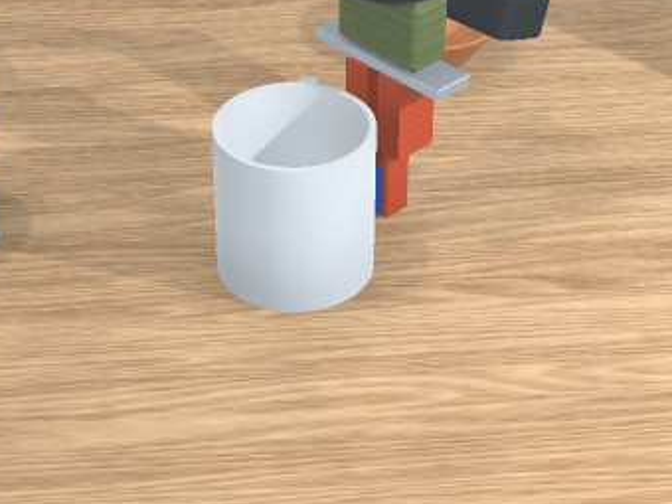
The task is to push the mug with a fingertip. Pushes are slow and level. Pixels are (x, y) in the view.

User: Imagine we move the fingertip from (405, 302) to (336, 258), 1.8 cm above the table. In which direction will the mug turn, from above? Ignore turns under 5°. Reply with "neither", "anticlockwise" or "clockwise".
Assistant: neither
